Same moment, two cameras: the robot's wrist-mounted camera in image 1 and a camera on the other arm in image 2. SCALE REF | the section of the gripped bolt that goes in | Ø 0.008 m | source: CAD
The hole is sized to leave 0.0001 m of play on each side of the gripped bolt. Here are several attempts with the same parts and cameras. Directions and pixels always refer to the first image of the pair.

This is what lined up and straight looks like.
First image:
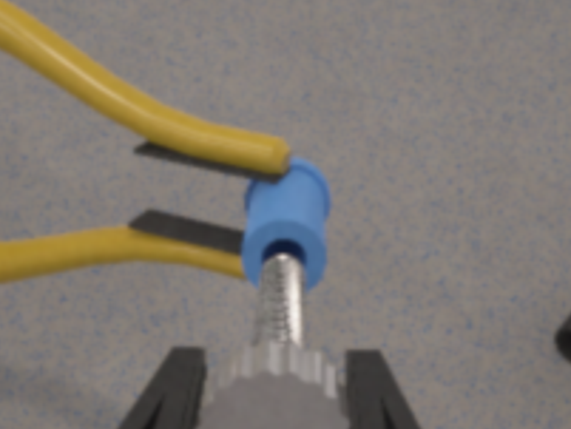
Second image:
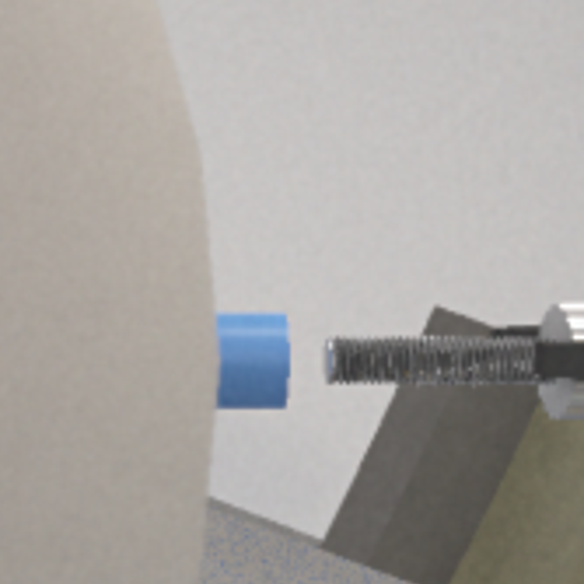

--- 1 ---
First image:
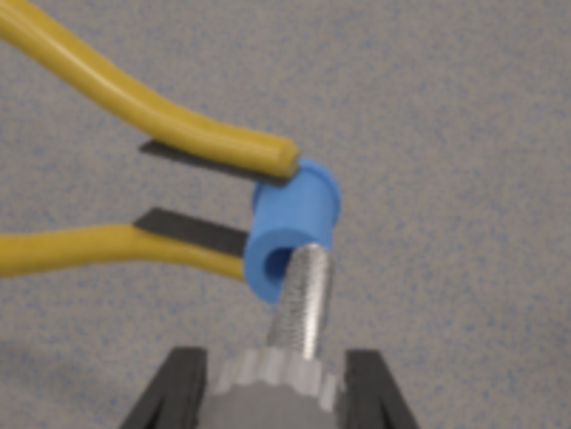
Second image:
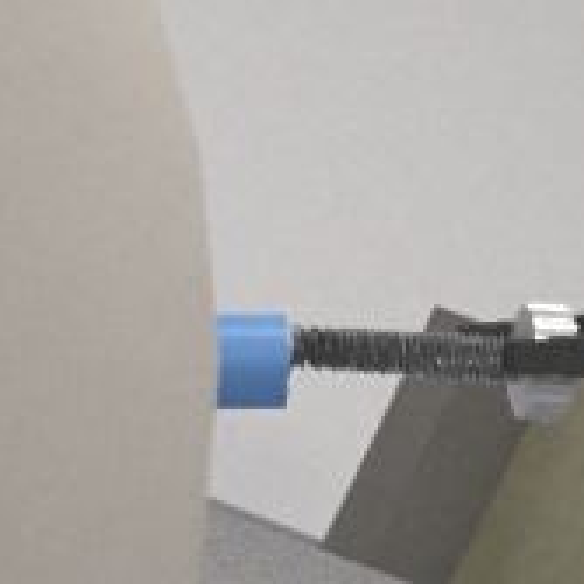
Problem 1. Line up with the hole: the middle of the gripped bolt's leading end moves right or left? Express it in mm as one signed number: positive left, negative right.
4.4
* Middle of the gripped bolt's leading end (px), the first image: (313, 264)
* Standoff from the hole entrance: 1.5 mm

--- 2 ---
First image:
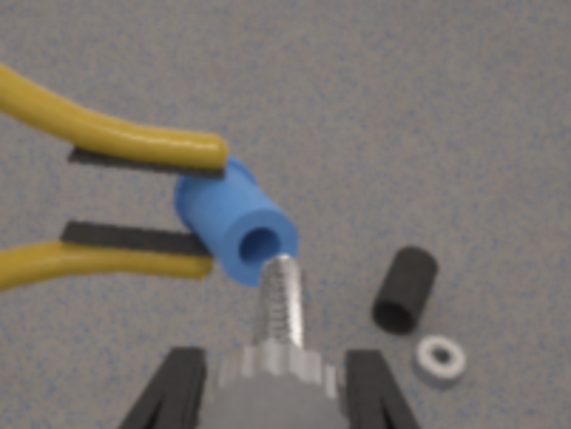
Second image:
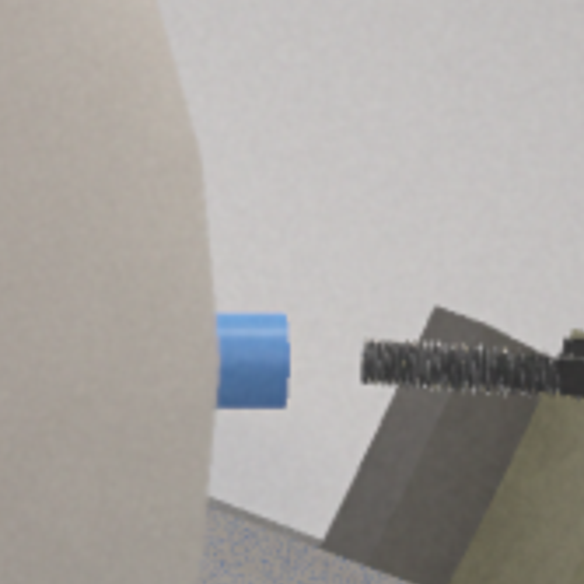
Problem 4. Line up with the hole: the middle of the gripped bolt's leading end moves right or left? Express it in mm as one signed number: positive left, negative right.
-0.1
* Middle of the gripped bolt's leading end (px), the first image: (282, 276)
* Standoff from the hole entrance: 12.8 mm

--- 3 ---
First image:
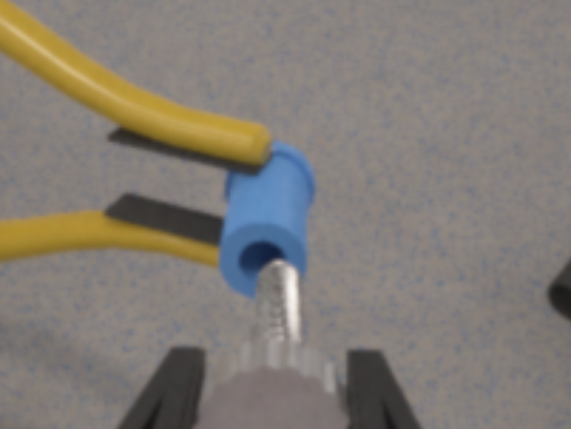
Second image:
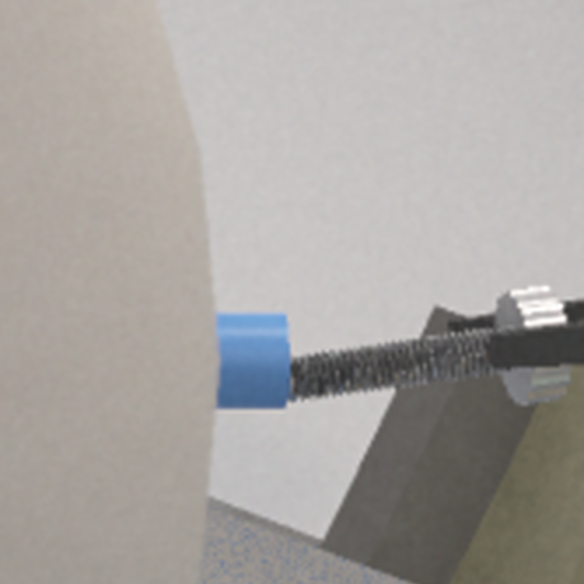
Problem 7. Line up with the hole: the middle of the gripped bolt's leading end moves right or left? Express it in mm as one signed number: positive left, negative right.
3.2
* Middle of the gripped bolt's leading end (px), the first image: (280, 282)
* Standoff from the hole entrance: 0.7 mm

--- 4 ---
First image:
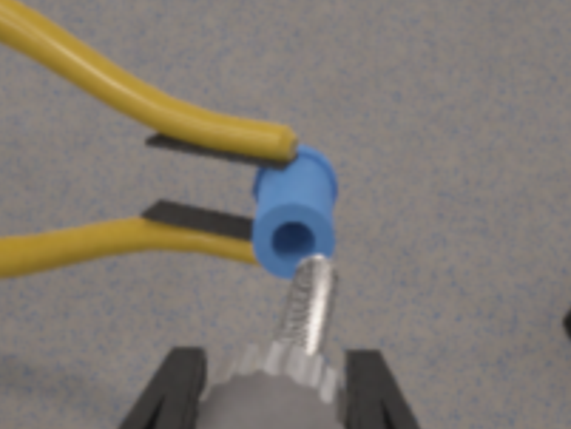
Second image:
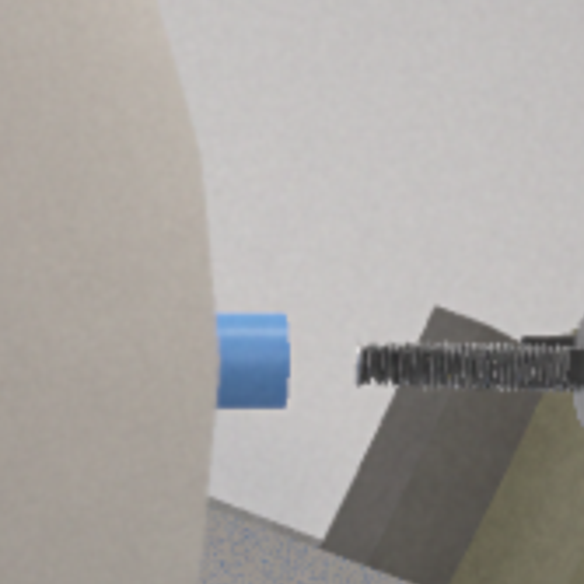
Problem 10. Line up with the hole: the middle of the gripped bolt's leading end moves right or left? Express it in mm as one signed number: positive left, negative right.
4.4
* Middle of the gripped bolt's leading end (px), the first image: (317, 276)
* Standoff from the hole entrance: 12.4 mm
